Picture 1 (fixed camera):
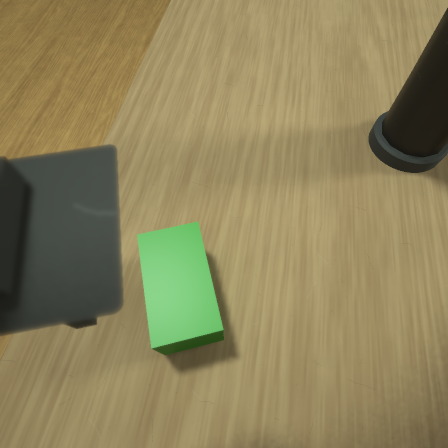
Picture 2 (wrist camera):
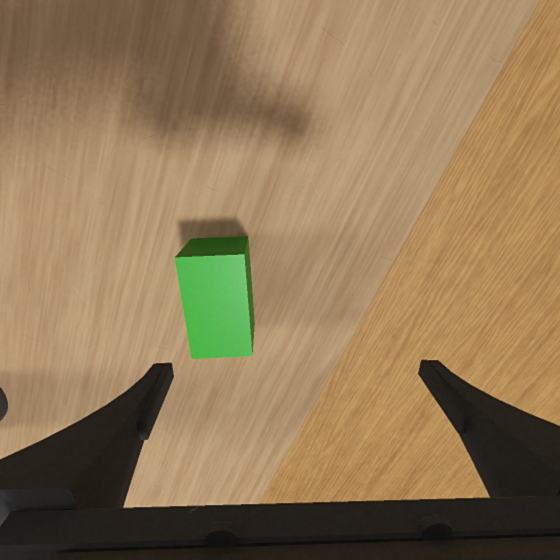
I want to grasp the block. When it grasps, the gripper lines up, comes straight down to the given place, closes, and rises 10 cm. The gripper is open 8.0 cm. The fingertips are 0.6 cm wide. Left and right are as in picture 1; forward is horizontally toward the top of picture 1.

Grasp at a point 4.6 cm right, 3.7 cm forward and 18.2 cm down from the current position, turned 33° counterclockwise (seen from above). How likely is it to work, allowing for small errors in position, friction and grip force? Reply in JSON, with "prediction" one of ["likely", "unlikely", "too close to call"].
{"prediction": "too close to call"}
